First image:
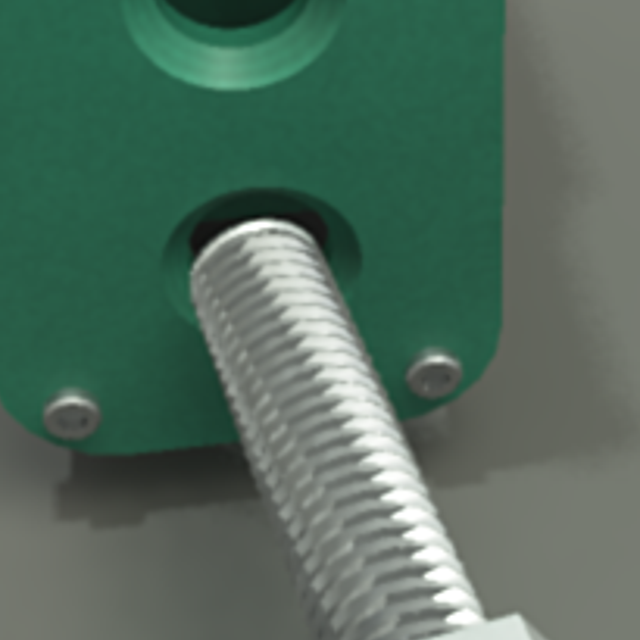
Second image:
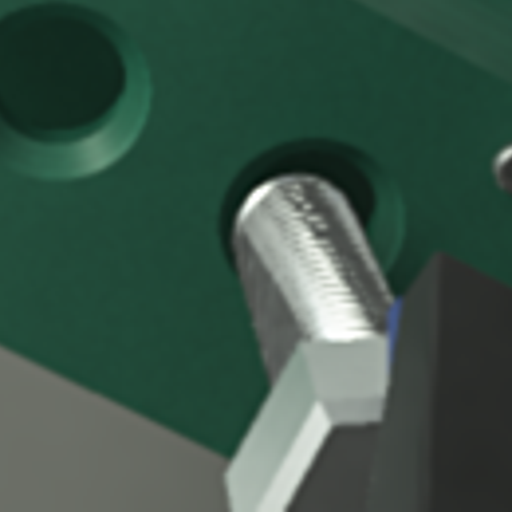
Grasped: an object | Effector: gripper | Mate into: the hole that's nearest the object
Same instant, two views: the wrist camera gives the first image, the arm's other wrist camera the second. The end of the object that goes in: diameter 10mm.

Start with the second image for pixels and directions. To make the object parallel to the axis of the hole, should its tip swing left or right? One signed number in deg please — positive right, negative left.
6
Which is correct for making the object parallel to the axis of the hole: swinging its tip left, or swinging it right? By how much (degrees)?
6 degrees right
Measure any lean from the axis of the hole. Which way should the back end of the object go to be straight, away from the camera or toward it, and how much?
Away from the camera, 9 degrees.
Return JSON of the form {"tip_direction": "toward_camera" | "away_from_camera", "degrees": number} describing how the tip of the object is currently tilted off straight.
{"tip_direction": "away_from_camera", "degrees": 9}
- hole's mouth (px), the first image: (262, 267)
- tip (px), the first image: (255, 272)
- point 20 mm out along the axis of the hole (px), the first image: (283, 462)
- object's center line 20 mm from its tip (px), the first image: (332, 462)
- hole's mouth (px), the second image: (311, 224)
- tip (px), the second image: (296, 235)
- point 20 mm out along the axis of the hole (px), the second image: (320, 361)
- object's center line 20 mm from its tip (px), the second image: (329, 331)
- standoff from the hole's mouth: 1.9 mm
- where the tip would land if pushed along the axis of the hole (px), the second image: (295, 223)
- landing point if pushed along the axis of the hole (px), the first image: (253, 255)
